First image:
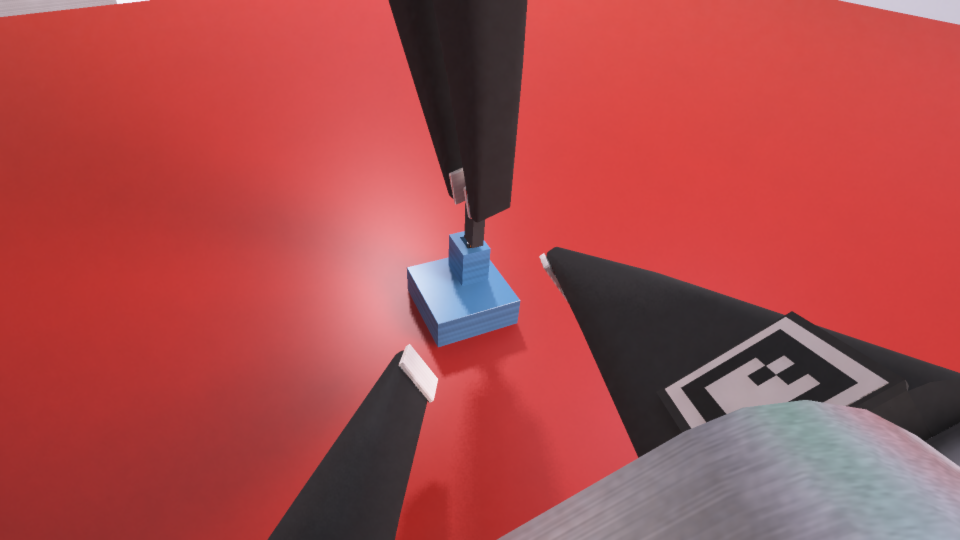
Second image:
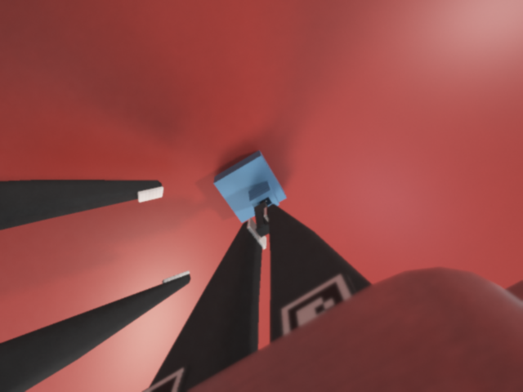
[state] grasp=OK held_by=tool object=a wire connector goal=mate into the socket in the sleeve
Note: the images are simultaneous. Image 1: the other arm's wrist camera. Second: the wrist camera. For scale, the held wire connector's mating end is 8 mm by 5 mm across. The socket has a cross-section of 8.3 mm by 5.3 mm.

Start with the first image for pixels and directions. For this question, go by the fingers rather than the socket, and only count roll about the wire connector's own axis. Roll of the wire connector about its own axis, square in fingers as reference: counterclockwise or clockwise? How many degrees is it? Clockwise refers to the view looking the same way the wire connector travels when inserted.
clockwise, 6°
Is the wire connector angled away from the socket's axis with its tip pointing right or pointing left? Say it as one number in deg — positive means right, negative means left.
0
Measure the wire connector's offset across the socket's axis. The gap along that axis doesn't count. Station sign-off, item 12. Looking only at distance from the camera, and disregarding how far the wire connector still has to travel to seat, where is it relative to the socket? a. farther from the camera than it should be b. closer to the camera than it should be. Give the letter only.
b
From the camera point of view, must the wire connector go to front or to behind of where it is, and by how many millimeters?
To behind, 3 mm
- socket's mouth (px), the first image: (469, 241)
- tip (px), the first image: (473, 241)
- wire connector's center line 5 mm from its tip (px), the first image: (474, 231)
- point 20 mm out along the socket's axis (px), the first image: (471, 200)
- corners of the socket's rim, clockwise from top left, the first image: (459, 237), (471, 234), (479, 245), (467, 248)
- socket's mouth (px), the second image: (264, 203)
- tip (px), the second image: (261, 207)
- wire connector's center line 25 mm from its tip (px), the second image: (265, 227)
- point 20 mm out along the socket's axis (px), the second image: (268, 218)
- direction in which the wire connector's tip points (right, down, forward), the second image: [-0.09, -0.41, 0.91]
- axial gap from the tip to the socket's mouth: 2 mm
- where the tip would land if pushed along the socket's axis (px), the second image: (260, 205)
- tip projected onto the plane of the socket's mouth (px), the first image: (473, 245)
